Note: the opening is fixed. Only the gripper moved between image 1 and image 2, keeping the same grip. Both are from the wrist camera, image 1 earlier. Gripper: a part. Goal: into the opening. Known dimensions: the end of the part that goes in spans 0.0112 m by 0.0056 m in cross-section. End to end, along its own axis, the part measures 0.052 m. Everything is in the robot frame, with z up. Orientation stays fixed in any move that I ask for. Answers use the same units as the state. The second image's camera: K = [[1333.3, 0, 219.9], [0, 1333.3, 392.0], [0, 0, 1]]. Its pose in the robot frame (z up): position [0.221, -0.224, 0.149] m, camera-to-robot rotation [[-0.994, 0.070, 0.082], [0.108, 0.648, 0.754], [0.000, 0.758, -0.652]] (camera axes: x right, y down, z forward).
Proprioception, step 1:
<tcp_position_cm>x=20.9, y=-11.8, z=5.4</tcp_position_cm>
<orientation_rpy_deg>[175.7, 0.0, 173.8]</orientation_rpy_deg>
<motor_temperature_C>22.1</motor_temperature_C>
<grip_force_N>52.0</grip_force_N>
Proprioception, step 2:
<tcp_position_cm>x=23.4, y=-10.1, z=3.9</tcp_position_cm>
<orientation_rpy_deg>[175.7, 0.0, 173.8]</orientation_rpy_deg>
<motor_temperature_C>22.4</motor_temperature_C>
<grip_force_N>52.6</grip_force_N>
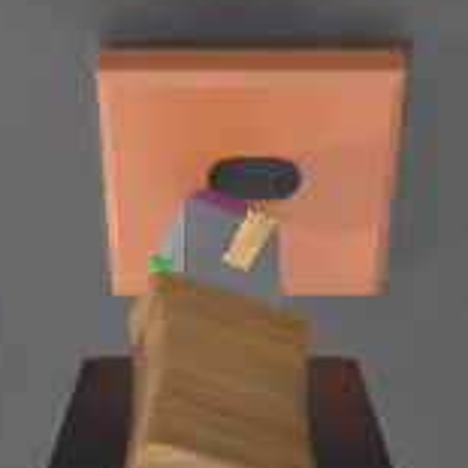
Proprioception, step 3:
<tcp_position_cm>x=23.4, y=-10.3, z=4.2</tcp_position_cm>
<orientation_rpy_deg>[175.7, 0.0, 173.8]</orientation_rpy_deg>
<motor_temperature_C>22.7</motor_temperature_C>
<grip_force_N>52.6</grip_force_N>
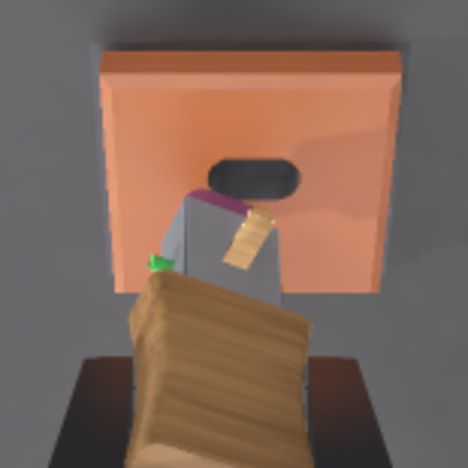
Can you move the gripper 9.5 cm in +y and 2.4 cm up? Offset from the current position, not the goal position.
x=0.0, y=9.5, z=2.4
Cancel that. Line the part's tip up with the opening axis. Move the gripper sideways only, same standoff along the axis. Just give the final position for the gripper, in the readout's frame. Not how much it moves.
x=22.9, y=-10.6, z=4.2
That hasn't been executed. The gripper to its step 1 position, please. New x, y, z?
x=20.9, y=-11.8, z=5.4
